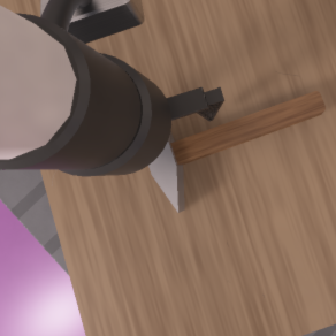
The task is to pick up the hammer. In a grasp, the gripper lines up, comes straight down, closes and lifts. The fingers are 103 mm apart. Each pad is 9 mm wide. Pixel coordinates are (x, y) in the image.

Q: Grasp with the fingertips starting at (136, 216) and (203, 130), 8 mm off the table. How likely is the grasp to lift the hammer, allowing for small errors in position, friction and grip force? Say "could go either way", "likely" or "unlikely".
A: could go either way
